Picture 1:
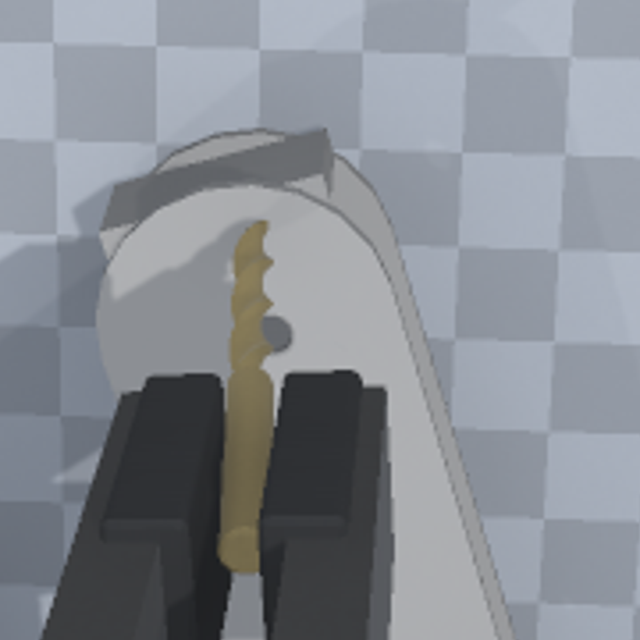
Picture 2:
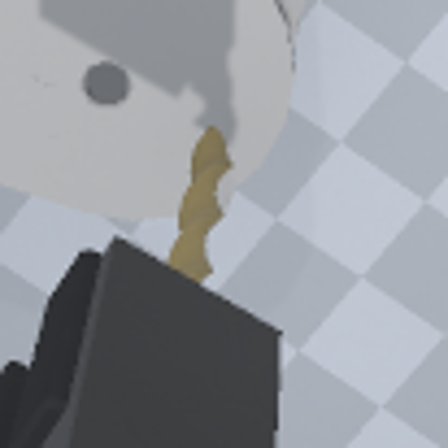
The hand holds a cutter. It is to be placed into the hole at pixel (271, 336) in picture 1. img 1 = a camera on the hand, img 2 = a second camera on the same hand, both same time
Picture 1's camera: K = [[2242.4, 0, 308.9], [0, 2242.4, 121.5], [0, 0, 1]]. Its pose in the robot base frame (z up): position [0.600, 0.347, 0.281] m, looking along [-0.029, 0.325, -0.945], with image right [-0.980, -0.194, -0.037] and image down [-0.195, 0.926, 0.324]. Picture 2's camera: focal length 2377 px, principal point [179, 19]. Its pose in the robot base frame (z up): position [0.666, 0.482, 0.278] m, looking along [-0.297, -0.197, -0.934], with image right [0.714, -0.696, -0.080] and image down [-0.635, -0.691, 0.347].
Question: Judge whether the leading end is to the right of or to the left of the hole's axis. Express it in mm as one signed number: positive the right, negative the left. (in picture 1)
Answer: -3.1
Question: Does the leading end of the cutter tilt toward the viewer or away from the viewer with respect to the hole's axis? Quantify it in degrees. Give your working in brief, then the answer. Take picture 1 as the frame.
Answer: Leading end at [254, 234]
50 mm back along its center line: [247, 477]
If it were straight, that would be at [214, 478]
The difference has a component of 5.4 px toward the viewer
At about 11.72 px/mm, that's 5.4 / 11.72 = 0.5 mm
Its tail end leans asin(0.5 / 50) = 1° that way, so its leading end points away from the viewer
Final answer: 1 deg away
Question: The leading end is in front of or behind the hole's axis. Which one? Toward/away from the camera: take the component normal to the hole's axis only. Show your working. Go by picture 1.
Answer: Picture 1: leading end at [254, 234], hole at [271, 336]
Picture 2: leading end at [216, 145], hole at [106, 85]
Let g be the gap along the axis, d the offset away from picture 1's camera, and s the offset to the right in picture 1
s ≈ -3.1 mm
In picture 1 it looks -9.6 mm out along the axis: 0.42 g + 0.91 d + 0.02 s = -9.6
In picture 2 it looks 2.4 mm out along the axis: 0.39 g - 0.42 d + 0.82 s = 2.4
Solving: g = 0.9 mm, d = -10.9 mm
Final answer: in front
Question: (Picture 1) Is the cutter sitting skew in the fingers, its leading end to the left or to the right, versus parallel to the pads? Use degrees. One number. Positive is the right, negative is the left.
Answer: -5
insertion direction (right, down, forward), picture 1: [0.04, -0.32, 0.95]
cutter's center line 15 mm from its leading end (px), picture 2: [200, 221]
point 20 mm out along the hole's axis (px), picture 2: [80, 174]
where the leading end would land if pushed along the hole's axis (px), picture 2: [217, 140]
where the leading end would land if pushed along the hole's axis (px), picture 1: [254, 230]
